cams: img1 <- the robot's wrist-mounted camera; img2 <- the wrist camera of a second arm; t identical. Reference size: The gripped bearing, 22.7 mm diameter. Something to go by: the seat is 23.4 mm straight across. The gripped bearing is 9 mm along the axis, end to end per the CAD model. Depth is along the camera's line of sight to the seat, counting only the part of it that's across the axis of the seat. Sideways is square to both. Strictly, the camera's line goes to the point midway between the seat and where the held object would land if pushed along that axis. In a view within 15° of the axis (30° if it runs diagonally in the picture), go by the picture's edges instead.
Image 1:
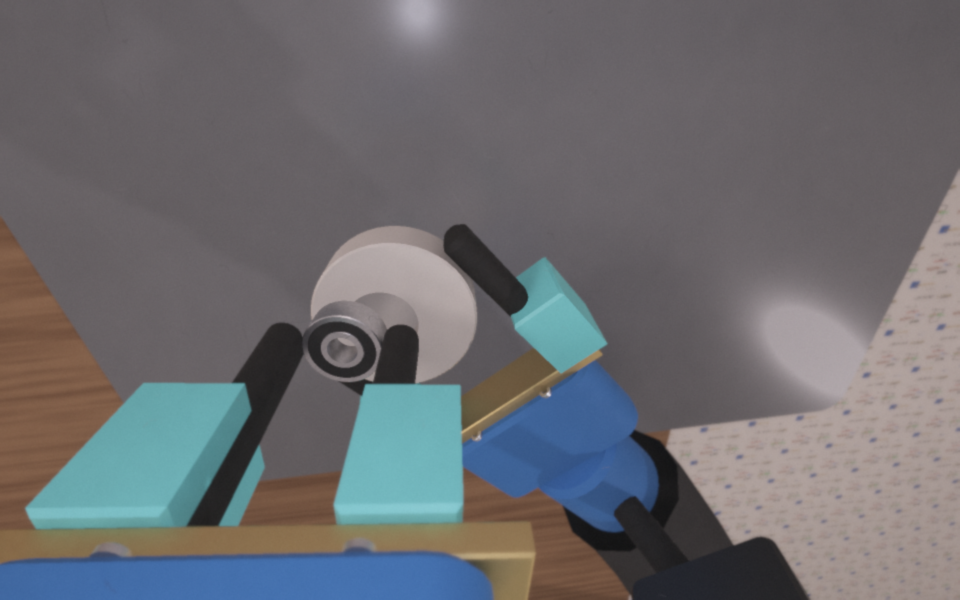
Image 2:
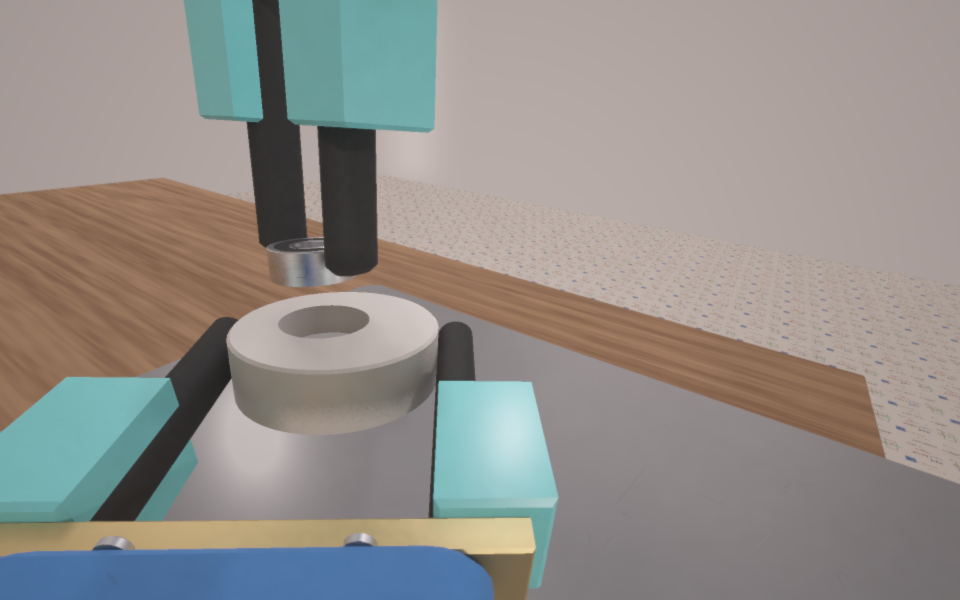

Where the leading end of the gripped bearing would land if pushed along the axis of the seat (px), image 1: [356, 316]

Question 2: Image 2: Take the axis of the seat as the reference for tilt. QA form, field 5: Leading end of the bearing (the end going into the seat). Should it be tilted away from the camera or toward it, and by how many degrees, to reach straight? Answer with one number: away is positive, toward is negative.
2.7°

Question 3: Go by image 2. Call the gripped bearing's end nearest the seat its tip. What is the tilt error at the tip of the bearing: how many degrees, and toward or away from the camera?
2.7° toward the camera
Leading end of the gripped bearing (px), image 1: [350, 333]
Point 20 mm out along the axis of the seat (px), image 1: [372, 361]
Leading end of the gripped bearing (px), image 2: [315, 275]
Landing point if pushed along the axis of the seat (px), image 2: [317, 310]
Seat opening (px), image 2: [325, 320]
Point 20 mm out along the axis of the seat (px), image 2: [320, 247]
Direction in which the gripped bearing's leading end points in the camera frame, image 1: [0.01, -0.47, 0.88]
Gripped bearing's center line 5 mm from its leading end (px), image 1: [345, 343]
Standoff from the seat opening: 10.2 mm
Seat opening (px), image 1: [382, 324]

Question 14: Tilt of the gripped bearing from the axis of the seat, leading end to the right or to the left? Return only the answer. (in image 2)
Right

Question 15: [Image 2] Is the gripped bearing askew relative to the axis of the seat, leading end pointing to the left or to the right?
Right
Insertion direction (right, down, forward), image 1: [-0.05, -0.47, 0.88]

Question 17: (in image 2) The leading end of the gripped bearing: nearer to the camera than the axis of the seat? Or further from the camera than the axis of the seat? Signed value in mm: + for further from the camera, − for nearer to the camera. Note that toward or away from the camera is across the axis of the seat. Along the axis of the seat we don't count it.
+8.2
